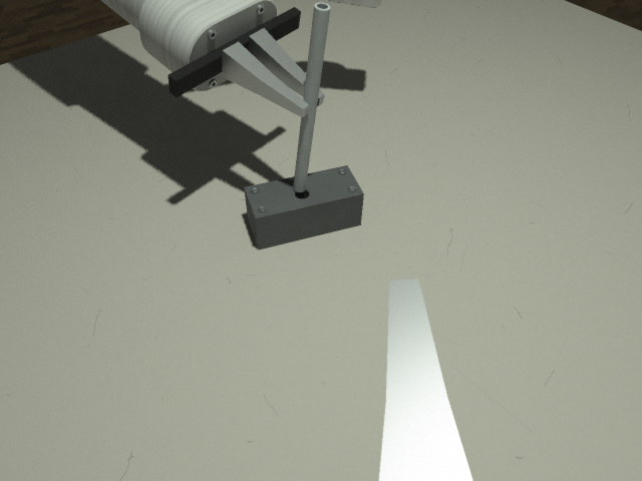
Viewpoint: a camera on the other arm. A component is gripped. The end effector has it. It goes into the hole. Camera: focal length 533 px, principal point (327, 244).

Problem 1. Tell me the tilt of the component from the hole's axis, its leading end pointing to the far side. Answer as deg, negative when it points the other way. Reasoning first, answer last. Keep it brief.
If it were straight, the component would be seen about 48° from end-on
It's seen about 47° from end-on
Its upper end leans 48 - 47 = 1° to the near side, so its leading end points to the far side
=> 1
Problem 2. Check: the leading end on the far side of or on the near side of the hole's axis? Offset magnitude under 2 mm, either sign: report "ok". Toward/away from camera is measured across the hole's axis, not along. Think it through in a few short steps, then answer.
Leading end at (299, 188), hole at (302, 193)
Gap along the axis ≈ 0.6 mm
Pushed straight in, it lands at (299, 188)
Its miss has a component of 4.7 px to the far side
Scale that way ≈ 1.15 px/mm
Offset = 4.7 / 1.15 = 4.1 mm
=> far side
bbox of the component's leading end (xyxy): [293, 184, 305, 192]
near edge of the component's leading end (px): (299, 192)
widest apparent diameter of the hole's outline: 14 px
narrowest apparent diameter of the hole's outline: 10 px
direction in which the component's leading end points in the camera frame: [-0.13, 0.66, 0.74]
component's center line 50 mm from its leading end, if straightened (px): (297, 117)
